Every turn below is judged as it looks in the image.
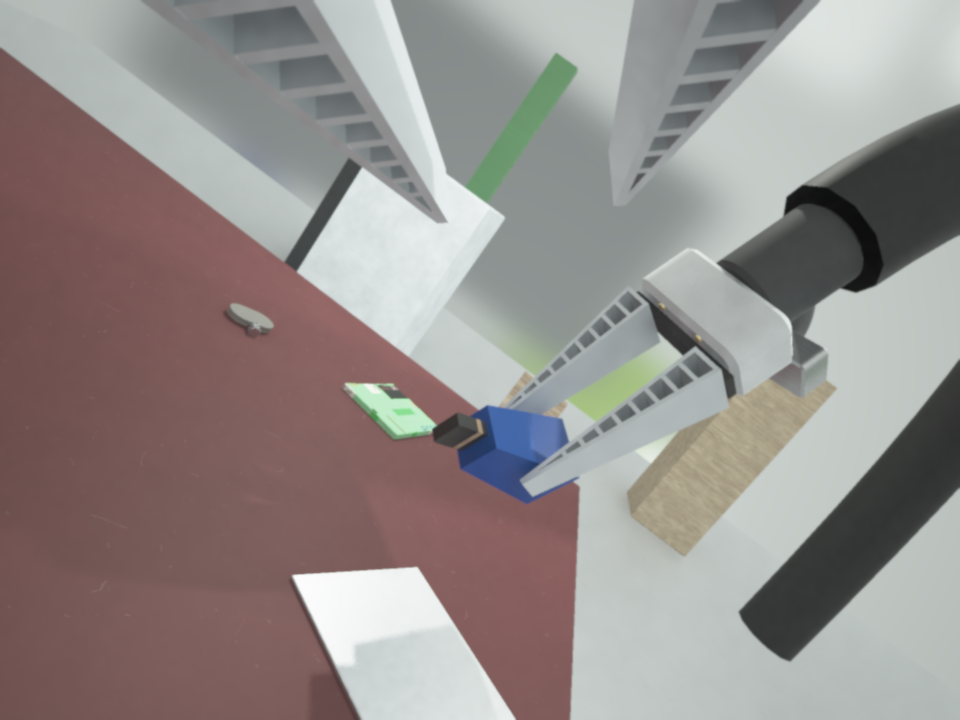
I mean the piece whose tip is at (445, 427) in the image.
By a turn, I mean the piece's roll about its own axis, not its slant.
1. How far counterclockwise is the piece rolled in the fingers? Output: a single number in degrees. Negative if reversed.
-19
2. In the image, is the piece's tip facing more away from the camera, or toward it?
Toward
